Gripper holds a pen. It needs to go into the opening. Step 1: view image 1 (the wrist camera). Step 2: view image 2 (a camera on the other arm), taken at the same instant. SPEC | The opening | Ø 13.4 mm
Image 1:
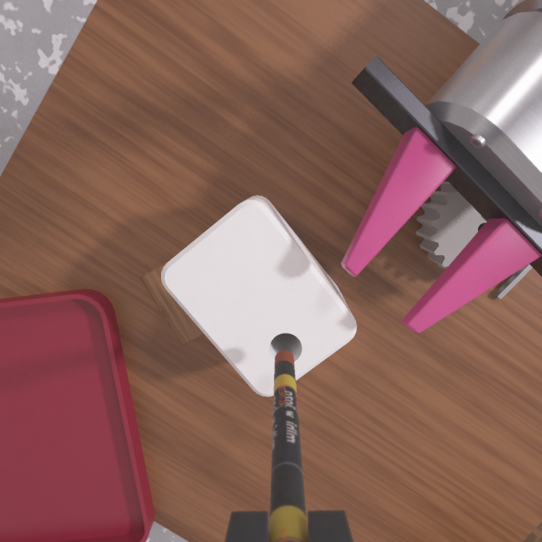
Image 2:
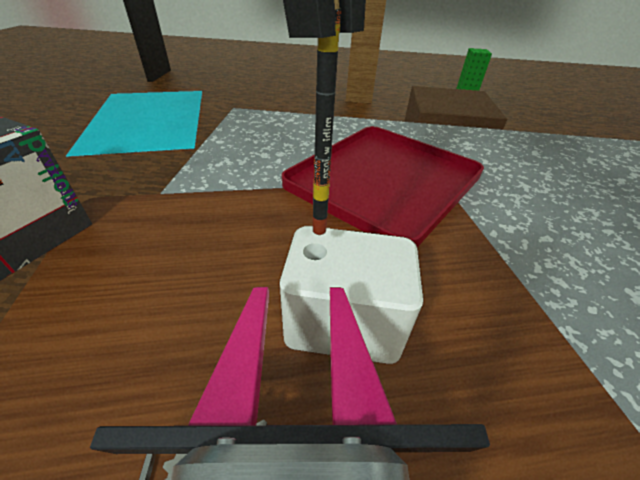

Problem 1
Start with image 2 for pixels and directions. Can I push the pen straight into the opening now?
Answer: Yes. It's lined up and straight, so slide it straight in.
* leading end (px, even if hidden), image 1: (284, 358)
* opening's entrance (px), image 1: (285, 348)
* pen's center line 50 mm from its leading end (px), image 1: (286, 430)
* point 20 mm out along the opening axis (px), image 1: (286, 368)
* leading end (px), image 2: (319, 232)
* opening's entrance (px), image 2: (314, 251)
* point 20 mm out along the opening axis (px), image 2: (315, 223)
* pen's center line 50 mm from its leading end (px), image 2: (323, 140)
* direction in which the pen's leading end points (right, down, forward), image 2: [-0.04, 0.74, 0.67]
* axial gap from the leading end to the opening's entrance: 15.2 mm
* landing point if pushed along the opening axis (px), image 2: (318, 252)
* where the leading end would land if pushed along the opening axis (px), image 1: (284, 344)
